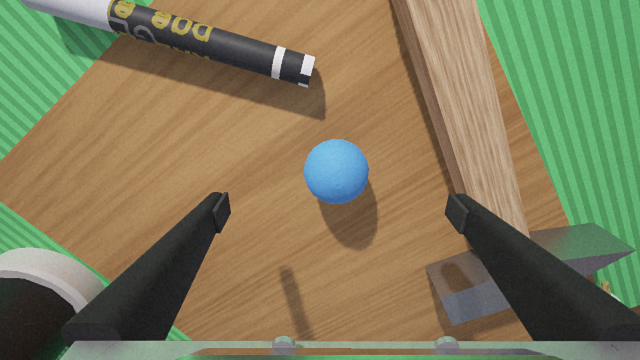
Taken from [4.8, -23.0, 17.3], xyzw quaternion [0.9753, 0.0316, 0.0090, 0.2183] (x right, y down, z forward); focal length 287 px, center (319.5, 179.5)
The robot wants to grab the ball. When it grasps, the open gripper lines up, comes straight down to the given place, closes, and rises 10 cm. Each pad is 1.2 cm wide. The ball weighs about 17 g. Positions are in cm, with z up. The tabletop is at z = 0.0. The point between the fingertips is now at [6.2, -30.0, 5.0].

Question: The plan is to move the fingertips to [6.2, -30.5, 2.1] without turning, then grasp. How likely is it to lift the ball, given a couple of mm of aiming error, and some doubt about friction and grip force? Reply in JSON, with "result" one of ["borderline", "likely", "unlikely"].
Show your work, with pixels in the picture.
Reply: Open fingertips: [242, 185] and [422, 186]
Their height above the table: 2.1 cm
Way in: clear.
The fingers overlap it by 1.7 cm from their tips.
Width at the pads: 3.7 cm
Once gripped, the pads press on it about 15° from head-on.
Weight: about 17 g
Center of mass: [336, 171], 0.8 cm horizontally from the middle of where it's gripped
The pads can hold that.
Answer: {"result": "likely"}

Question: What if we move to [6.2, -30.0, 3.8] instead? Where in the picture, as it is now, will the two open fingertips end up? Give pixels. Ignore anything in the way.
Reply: [236, 191] and [436, 191]
